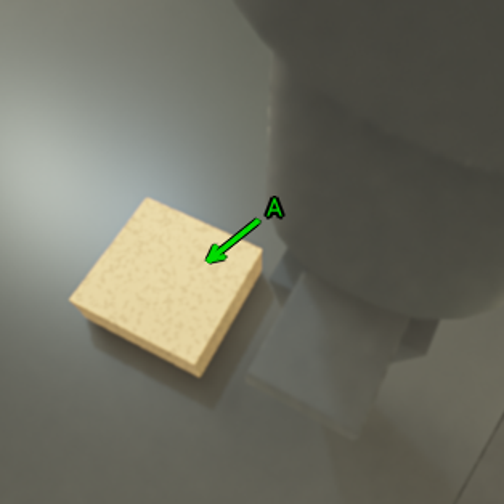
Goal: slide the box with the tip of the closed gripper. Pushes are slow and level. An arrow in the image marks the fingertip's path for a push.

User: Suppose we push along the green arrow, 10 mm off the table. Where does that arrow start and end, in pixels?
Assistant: From (257, 221) to (209, 259)

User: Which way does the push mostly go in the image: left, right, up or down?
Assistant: left

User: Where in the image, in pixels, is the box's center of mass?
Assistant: (172, 284)

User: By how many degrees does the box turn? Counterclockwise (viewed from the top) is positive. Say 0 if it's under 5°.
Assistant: 0
